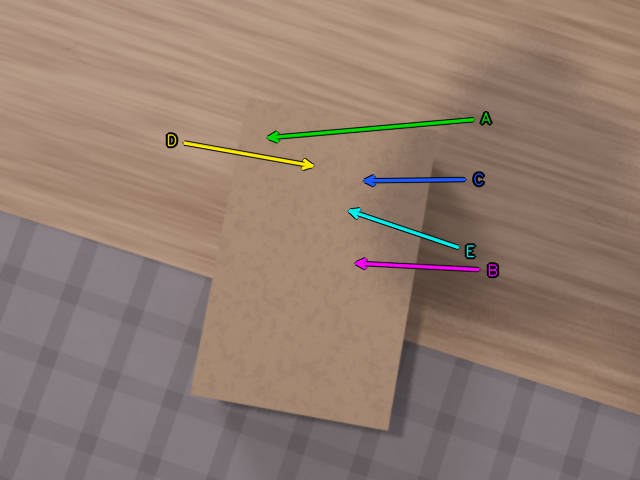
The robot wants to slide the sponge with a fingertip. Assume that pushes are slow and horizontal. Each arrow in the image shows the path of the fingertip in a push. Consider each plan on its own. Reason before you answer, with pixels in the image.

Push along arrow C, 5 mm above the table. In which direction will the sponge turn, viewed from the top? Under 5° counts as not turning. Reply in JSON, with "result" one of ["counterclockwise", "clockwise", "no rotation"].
Center of mass: (316, 262)
Path: (464, 179) to (365, 180)
Looking along the push, its line passes 33 mm right of the center of mass.
Pushing on the right turns it counterclockwise.
Answer: {"result": "counterclockwise"}

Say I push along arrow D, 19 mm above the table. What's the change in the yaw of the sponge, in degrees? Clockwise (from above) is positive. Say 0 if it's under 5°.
Center of mass: (316, 262)
Path: (184, 143) to (311, 165)
Looking along the push, its line passes 35 mm left of the center of mass.
Pushing on the left turns it clockwise.
Answer: 24
